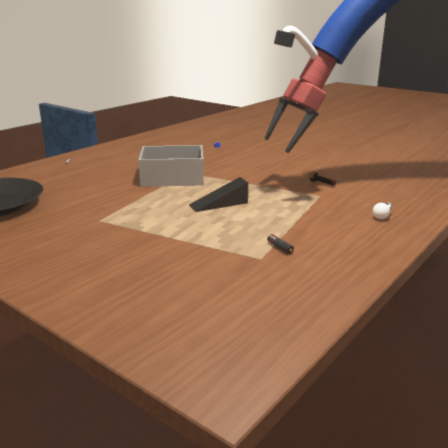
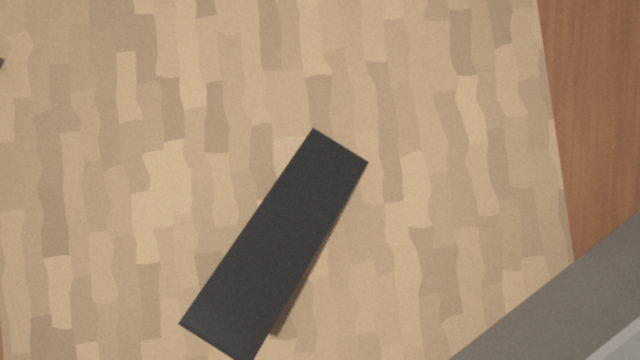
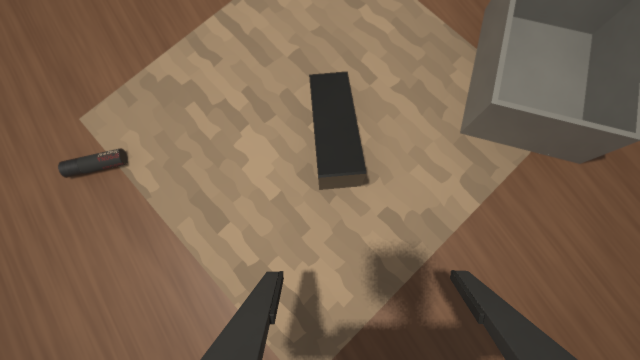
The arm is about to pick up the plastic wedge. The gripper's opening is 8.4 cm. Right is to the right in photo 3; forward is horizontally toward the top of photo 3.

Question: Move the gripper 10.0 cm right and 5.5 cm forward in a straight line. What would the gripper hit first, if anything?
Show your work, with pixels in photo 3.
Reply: Path of the gripper's tip: (366, 274) to (548, 168)
Height above the table: 9.9 cm to 9.9 cm
Nothing is in the way.
Answer: Nothing
